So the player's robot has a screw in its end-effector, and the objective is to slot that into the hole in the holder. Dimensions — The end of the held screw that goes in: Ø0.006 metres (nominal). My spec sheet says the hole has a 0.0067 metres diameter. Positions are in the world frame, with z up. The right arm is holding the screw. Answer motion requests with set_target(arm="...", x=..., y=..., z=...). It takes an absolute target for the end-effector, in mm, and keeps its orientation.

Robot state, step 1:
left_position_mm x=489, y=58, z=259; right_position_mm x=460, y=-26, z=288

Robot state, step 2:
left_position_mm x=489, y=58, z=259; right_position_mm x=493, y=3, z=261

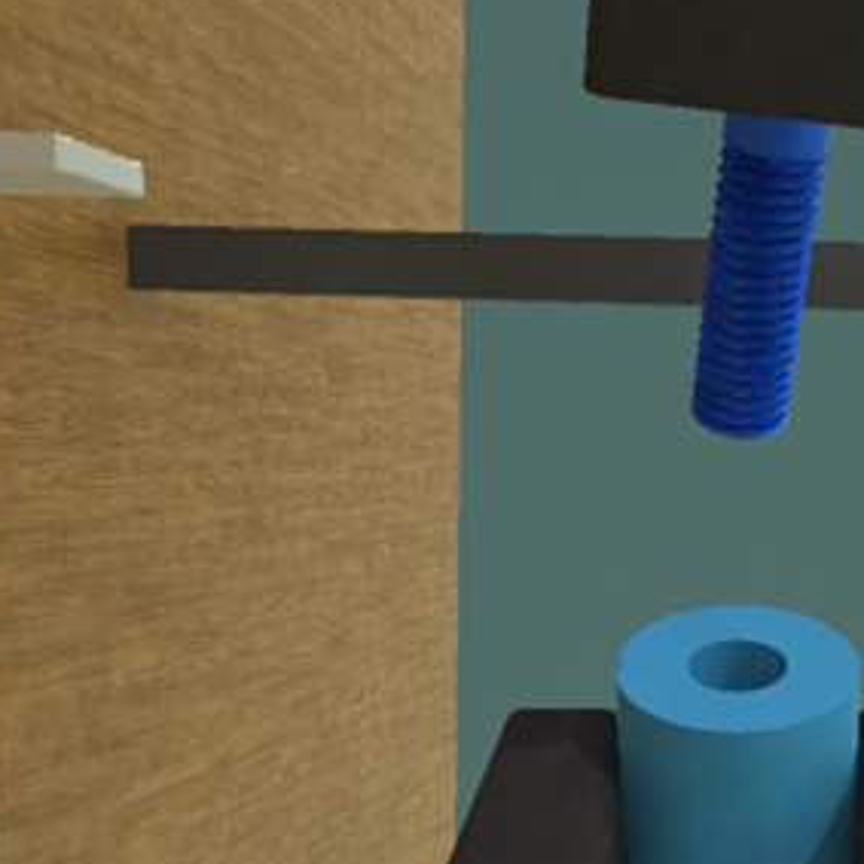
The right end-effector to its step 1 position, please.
set_target(arm="right", x=460, y=-26, z=288)

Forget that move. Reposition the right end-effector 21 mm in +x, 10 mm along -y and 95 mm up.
set_target(arm="right", x=514, y=-7, z=356)
